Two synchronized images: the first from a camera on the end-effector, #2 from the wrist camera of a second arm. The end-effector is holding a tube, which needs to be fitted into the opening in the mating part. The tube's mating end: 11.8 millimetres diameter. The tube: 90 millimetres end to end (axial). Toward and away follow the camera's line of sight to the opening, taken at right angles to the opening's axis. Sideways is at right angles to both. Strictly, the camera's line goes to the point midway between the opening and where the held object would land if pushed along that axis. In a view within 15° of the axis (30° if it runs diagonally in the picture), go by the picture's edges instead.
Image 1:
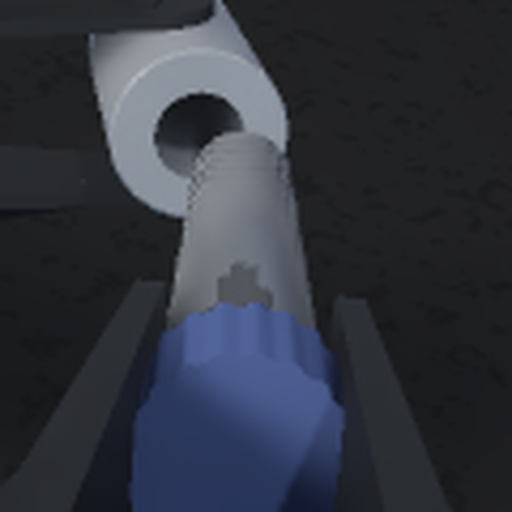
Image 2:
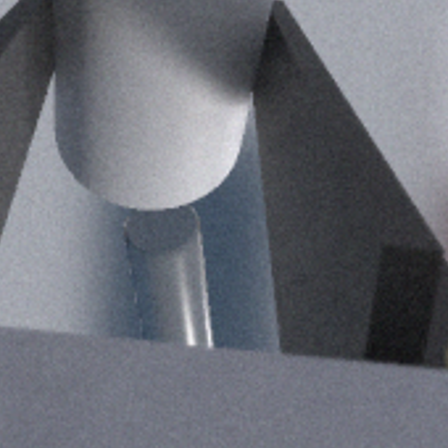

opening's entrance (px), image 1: [200, 136]
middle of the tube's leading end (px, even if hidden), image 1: [241, 178]
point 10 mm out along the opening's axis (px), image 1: [210, 160]
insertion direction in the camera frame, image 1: [-0.20, -0.36, 0.91]
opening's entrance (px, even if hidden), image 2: [148, 128]
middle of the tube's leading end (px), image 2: [161, 223]
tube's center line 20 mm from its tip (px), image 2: [172, 300]
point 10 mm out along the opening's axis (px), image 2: [144, 170]
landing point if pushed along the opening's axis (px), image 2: [175, 118]
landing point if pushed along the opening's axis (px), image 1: [210, 110]

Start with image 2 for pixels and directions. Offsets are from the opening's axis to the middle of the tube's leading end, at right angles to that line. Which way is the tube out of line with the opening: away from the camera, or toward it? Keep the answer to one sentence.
It is out of line away from the camera.

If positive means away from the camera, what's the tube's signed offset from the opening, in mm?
+2.0 mm

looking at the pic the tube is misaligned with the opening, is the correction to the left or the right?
to the left

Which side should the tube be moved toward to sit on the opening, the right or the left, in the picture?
left

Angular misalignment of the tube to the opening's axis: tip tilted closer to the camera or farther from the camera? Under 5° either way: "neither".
farther

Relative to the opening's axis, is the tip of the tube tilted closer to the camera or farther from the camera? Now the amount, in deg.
8° farther

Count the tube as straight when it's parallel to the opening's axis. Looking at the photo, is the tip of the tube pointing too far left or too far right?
It's pointing too far left.

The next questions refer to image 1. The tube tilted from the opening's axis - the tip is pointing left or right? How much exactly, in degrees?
5° right
